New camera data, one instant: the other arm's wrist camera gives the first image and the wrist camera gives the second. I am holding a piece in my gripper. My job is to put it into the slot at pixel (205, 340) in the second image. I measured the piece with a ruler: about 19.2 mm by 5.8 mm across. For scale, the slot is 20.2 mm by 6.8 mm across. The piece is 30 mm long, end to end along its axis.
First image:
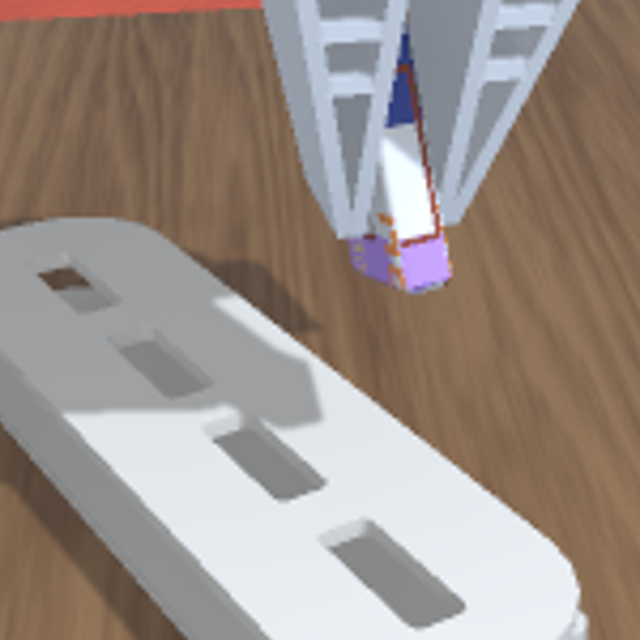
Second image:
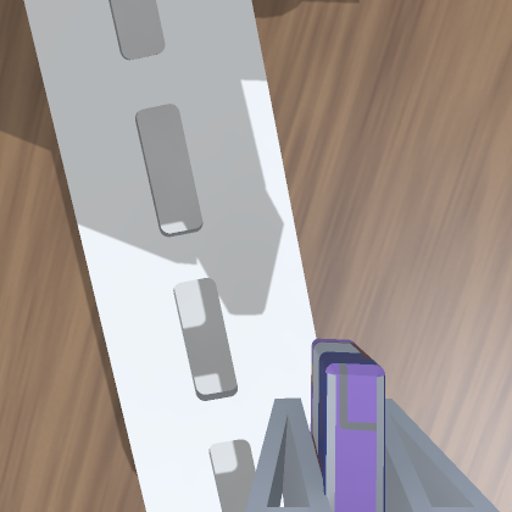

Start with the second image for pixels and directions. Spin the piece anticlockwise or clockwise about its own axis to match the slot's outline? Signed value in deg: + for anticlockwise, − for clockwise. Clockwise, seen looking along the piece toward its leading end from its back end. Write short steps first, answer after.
Across its leading end, its midline runs from (317,410) to (347,412)
Matched to the slot, that would run from (317,414) to (347,409)
So it's rolled about 12° clockwise
So: 12
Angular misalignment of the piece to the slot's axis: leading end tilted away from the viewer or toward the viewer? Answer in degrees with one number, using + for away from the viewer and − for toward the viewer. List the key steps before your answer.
If it were straight, the piece would be seen about 28° from end-on
It's seen about 11° from end-on
Its back end leans 28 - 11 = 17° toward the viewer, so its leading end points away from the viewer
So: 17
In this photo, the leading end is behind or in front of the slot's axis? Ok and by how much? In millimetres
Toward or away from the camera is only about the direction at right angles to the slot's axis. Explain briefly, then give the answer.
The second image: leading end at (332,411), slot at (205,340)
The first image: leading end at (402,280), slot at (262,454)
Let g be the gap along the axis, d the offset away from the second image's camera, and s the offset to the right in the second image
s ≈ 16.8 mm
In the second image it looks 8.3 mm out along the axis: 0.38 g + 0.91 d - 0.16 s = 8.3
In the first image it looks 18.3 mm out along the axis: 0.85 g - 0.49 d + 0.2 s = 18.3
Solving: g = 19.8 mm, d = 3.8 mm
So: 3.8 mm behind
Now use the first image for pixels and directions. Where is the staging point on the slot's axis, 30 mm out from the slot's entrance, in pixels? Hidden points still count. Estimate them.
(244,216)
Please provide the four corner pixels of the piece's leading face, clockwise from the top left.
(363,274), (394,266), (444,286), (411,294)
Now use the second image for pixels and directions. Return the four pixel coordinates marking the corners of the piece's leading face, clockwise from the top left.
(318,345), (347,346), (346,479), (316,477)
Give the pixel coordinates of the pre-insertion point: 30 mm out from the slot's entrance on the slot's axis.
(201,435)
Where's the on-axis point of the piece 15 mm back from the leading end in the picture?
(342,435)
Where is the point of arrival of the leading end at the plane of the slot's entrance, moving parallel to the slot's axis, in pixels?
(315,352)
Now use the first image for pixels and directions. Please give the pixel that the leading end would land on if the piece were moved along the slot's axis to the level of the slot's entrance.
(405,431)
